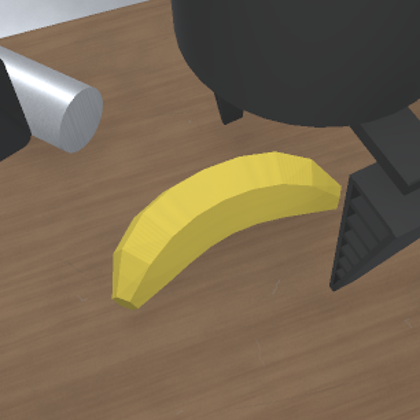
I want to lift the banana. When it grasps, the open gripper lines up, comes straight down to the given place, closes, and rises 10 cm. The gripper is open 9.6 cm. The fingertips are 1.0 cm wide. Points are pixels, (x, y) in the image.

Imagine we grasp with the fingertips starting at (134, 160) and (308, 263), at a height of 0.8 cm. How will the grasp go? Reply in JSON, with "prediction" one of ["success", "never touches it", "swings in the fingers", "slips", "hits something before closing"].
{"prediction": "success"}
